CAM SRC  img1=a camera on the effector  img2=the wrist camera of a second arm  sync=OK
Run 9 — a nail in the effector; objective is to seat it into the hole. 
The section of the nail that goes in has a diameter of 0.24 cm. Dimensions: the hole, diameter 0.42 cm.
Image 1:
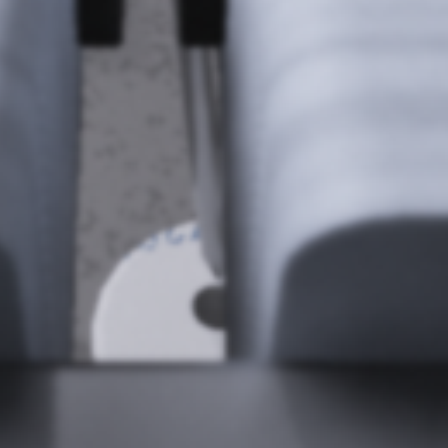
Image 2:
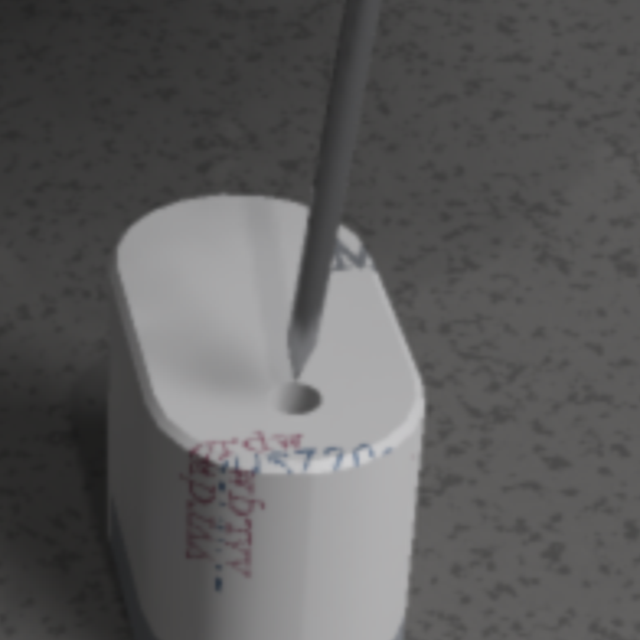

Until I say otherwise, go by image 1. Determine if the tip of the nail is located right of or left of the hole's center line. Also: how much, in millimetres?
left, 0.1 mm

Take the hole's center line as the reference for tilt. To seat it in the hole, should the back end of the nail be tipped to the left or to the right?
right

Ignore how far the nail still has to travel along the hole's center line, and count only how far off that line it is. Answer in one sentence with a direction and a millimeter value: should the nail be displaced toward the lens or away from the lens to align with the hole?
It should be displaced 0.9 mm toward the lens.

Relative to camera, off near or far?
Far

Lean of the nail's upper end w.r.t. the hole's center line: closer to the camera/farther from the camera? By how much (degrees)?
closer, 1°

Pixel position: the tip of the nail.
[218, 278]

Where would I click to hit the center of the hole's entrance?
[217, 306]

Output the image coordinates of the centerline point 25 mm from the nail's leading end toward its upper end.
[195, 62]

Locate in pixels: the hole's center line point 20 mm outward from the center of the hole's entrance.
[227, 142]

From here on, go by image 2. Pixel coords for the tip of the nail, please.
[295, 378]

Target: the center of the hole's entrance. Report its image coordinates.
[294, 398]

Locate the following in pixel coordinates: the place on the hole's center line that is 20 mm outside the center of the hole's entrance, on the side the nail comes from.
[308, 169]

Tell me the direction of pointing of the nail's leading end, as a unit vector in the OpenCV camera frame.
[-0.14, 0.75, 0.65]

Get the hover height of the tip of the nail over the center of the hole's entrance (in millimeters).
2.4 mm

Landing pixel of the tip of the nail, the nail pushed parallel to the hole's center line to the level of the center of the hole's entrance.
[293, 405]

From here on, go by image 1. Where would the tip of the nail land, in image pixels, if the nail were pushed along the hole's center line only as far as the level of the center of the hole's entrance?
[217, 297]
